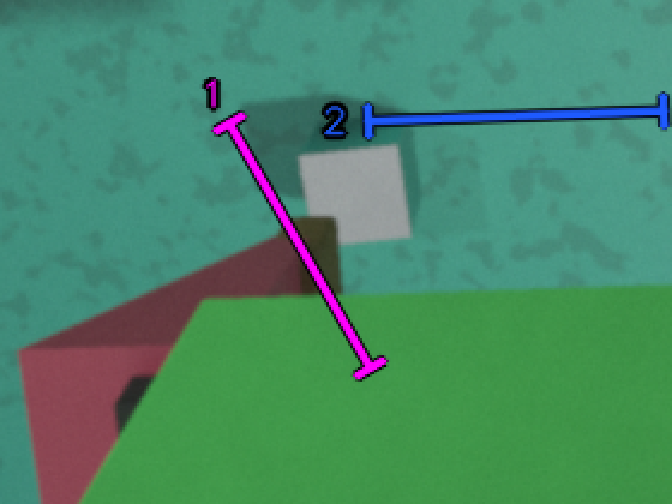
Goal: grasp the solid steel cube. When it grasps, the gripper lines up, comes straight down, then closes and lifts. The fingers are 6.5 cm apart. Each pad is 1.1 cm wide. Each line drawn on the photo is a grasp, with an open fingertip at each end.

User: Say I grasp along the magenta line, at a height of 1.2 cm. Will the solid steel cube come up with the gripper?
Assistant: No
